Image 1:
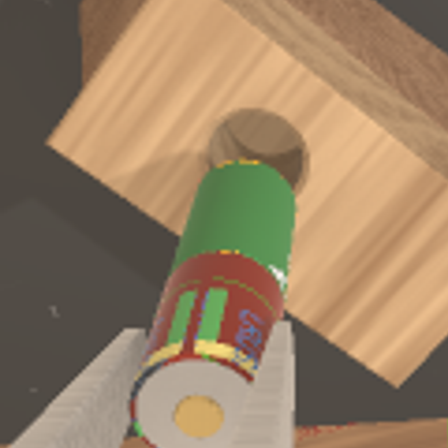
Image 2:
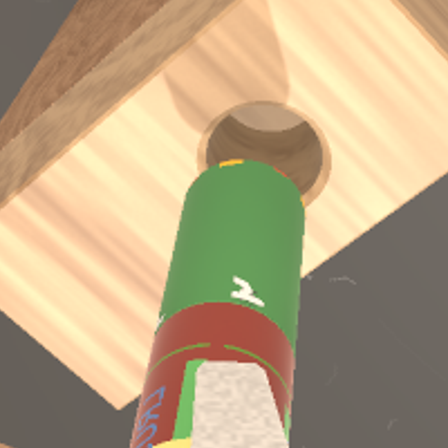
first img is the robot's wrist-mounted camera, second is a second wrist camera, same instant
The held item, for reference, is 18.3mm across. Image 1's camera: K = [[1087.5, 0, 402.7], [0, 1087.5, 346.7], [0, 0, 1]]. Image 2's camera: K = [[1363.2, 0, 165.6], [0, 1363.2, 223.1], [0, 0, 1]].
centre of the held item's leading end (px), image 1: (245, 205)
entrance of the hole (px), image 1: (254, 161)
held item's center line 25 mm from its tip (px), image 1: (231, 270)
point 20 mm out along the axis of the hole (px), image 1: (242, 203)
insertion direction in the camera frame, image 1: [-0.01, -0.51, 0.86]
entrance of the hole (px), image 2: (263, 161)
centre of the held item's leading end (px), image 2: (244, 211)
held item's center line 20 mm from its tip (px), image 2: (232, 288)
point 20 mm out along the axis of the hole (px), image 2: (257, 226)
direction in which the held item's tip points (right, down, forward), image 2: [0.13, -0.53, 0.84]
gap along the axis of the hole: 16.2 mm
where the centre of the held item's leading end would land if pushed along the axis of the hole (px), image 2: (249, 160)
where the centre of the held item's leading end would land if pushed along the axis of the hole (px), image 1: (255, 172)
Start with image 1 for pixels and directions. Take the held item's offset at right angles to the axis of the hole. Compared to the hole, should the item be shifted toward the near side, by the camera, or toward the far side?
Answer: Toward the near side, 2.1 mm.
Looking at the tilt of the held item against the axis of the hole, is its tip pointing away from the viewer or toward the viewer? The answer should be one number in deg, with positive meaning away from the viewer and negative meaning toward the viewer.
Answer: -1
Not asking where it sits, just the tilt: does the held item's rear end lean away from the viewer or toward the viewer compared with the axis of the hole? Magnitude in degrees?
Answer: 1 degree away
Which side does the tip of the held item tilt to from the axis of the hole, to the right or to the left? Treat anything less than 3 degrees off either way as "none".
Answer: none
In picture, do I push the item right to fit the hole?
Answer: No
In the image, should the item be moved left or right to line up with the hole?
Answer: Left
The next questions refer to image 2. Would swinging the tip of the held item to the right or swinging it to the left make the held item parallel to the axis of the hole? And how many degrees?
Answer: 1 degree left
